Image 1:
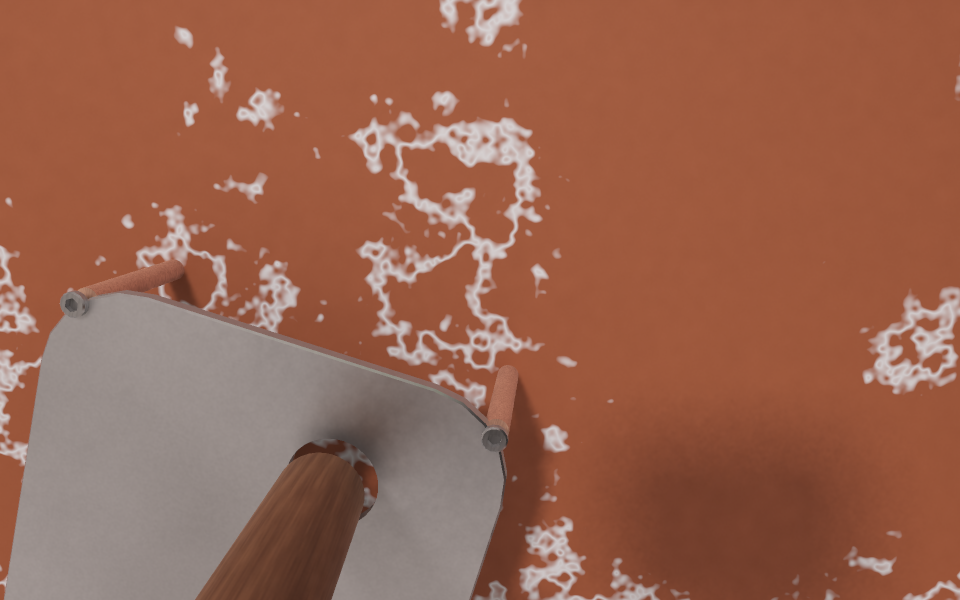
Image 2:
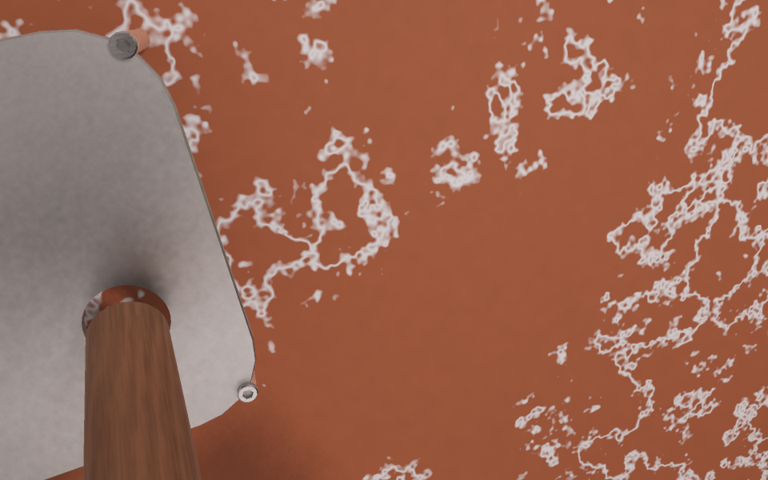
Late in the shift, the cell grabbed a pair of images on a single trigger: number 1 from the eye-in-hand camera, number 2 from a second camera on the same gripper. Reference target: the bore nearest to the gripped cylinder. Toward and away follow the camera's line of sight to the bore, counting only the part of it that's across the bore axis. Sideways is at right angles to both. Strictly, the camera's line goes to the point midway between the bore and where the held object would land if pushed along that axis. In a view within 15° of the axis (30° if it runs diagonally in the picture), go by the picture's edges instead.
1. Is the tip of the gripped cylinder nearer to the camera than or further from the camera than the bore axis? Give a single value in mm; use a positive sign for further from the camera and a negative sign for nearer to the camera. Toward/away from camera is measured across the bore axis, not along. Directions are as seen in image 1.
-0.9

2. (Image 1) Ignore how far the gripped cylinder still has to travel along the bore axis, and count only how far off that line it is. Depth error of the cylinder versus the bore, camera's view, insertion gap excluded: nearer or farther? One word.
nearer

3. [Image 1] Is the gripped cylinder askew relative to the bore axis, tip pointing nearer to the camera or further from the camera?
Further

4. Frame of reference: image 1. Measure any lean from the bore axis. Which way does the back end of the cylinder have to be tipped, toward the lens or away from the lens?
Away from the lens

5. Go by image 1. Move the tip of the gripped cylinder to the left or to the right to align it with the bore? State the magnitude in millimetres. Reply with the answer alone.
0.6 mm right
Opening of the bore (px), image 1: (331, 482)
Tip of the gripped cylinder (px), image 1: (320, 495)
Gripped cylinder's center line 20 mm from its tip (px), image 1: (295, 544)
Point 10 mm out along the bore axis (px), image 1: (315, 507)
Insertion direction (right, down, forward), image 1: [0.10, -0.22, 0.97]
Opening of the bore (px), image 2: (127, 322)
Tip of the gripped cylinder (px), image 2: (128, 335)
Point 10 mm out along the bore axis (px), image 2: (122, 344)
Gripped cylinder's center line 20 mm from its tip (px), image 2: (134, 390)
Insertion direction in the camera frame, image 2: [-0.29, -0.33, 0.90]
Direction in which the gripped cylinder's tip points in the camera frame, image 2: [-0.41, -0.38, 0.83]
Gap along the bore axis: 7.3 mm
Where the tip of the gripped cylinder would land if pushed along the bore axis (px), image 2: (131, 320)
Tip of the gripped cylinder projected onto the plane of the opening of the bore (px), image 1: (331, 477)

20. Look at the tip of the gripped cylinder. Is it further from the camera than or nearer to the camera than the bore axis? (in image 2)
Nearer

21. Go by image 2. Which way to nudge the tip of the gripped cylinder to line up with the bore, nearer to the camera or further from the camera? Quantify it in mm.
0.8 mm further
